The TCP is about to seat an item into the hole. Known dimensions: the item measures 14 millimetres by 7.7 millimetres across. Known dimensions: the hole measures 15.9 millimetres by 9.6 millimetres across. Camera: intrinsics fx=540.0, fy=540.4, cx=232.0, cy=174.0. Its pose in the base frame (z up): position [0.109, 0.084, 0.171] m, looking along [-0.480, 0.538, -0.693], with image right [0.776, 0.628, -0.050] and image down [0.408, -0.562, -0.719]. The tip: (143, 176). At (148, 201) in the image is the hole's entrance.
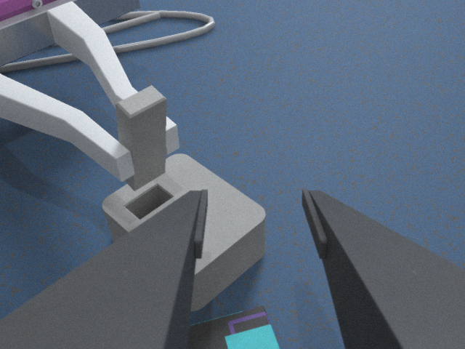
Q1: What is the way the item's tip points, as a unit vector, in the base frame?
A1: [-0.22, 0.02, -0.98]
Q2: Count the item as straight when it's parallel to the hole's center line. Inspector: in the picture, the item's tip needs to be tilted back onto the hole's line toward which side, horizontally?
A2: Right
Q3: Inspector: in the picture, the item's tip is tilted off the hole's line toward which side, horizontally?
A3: Left
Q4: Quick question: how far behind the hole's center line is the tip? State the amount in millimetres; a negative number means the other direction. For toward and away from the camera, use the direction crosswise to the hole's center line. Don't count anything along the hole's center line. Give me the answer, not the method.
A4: 1
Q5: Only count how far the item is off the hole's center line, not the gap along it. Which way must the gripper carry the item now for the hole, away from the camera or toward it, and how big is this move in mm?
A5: Toward the camera, 1 mm.
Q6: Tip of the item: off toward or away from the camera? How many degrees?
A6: Away, 11°
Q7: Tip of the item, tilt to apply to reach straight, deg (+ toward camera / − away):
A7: 11°
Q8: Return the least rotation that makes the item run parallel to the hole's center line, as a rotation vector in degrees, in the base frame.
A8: [-1, -13, 0]
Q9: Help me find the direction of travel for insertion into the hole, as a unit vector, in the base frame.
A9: [0.00, 0.00, -1.00]
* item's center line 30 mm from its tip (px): (141, 120)
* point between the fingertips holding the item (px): (149, 153)
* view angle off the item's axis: 37°
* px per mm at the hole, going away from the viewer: 1.8
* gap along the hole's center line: 13 mm
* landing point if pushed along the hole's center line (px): (149, 199)
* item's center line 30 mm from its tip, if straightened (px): (128, 111)
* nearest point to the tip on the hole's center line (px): (143, 177)
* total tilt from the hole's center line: 13°
